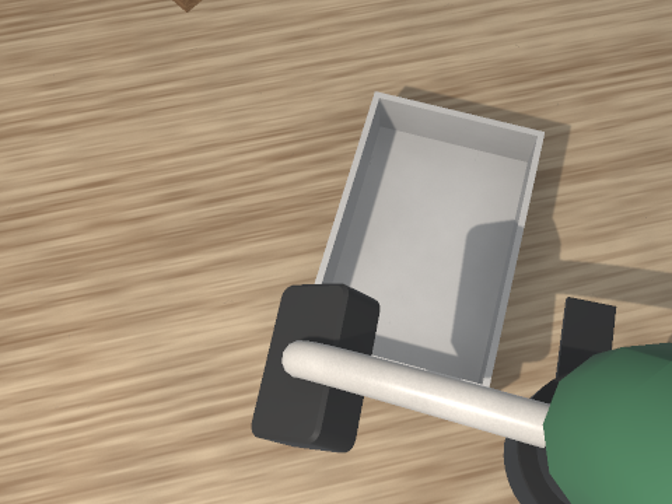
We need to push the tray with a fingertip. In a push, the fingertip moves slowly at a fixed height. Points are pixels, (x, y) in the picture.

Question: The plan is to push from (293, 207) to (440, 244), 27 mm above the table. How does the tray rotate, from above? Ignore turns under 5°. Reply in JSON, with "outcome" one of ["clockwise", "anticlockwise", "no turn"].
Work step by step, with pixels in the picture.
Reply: In the picture, it goes mostly right.
The center of mass is at (425, 246). Projected to the push's height, it's at (426, 240).
The push's line passes through the center of mass.
Pushing right, through the center of mass, slides it with almost no turn.
Answer: {"outcome": "no turn"}
